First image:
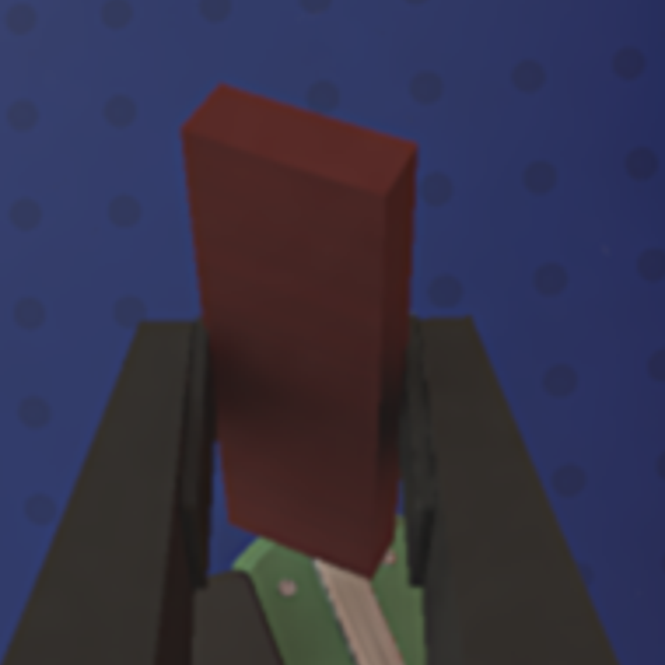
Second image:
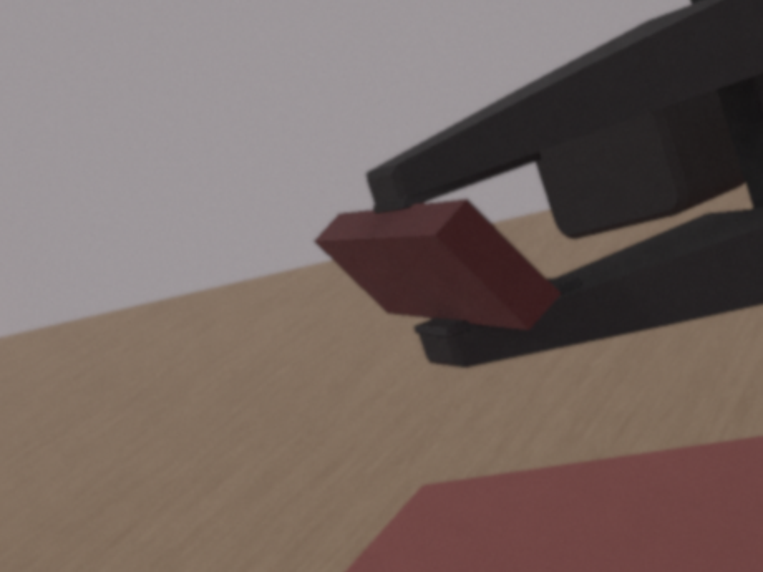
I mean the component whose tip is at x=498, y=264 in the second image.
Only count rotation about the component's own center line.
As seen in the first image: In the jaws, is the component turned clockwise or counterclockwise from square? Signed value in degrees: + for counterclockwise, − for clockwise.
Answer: -27.3

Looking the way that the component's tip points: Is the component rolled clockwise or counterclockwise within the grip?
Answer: clockwise
